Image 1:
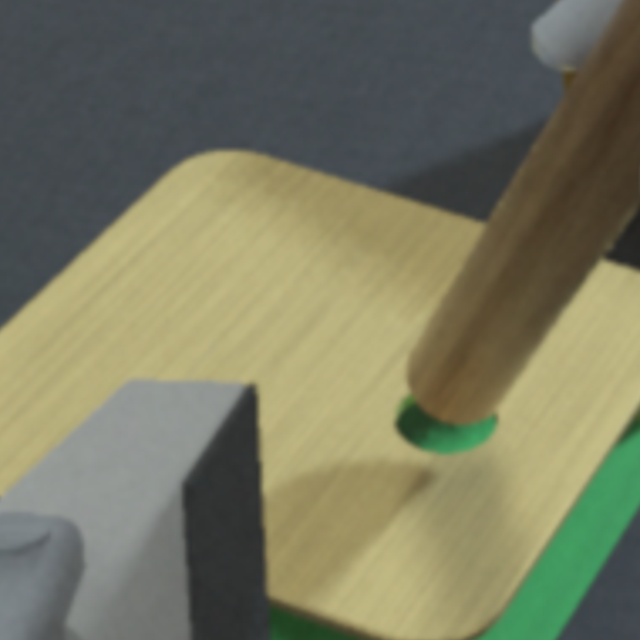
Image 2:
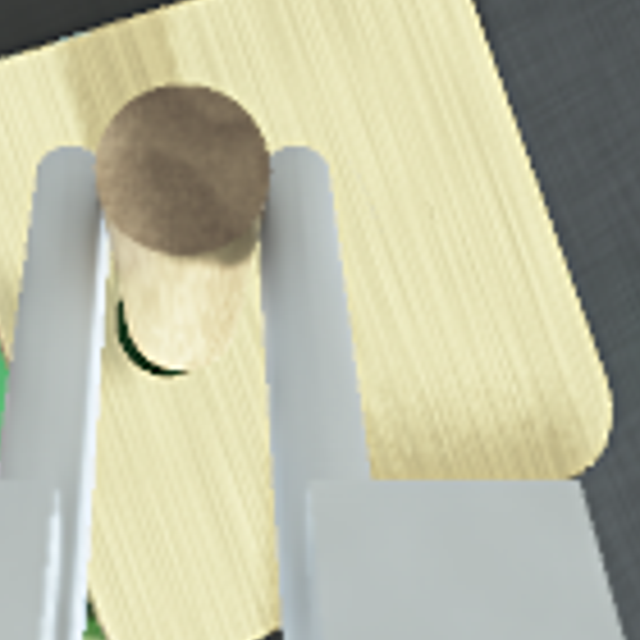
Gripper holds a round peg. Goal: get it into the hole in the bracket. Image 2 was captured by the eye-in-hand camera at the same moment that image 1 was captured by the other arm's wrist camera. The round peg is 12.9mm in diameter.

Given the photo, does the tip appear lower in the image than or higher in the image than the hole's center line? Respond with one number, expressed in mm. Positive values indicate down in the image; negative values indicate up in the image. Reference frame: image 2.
-0.4
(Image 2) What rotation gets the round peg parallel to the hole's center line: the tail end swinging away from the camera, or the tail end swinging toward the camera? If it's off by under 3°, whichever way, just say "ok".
away
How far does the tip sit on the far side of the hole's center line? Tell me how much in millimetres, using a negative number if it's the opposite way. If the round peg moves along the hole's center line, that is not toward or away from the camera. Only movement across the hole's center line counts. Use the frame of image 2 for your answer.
-1.8
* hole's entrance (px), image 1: [445, 418]
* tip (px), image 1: [456, 376]
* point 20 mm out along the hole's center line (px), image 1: [448, 292]
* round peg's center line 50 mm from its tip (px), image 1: [591, 167]
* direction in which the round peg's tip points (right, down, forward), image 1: [-0.35, 0.53, 0.77]
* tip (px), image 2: [182, 314]
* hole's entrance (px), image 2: [165, 321]
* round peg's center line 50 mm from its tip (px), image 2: [182, 243]
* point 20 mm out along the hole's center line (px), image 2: [247, 306]
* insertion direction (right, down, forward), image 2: [-0.45, 0.16, 0.88]
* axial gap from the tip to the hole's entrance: 8.1 mm
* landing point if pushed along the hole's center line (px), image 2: [151, 320]
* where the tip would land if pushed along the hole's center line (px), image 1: [455, 426]
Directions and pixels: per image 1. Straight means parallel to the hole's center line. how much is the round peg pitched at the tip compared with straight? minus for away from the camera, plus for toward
-22°
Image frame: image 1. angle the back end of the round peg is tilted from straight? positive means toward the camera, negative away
+22°
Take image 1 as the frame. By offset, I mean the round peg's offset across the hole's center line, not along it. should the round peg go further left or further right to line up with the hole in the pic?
further left
